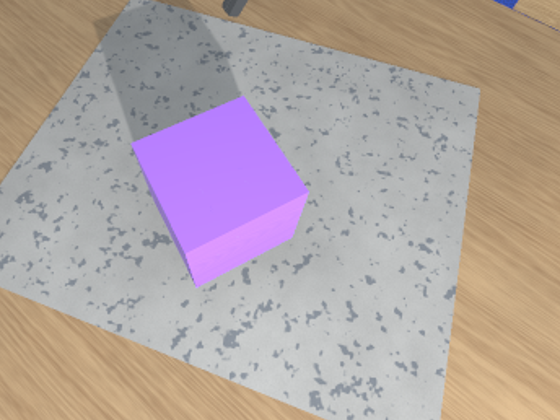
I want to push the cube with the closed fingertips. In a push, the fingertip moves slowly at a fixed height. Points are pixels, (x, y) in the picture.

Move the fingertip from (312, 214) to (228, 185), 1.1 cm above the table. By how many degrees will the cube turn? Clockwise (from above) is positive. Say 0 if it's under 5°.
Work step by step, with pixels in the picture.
In the picture, it goes mostly left.
The center of mass is at (219, 195). Projected to the push's height, it's at (220, 209).
The push's line passes above the center of mass.
Pushing left, above the center of mass, turns it counterclockwise.
Answer: -17
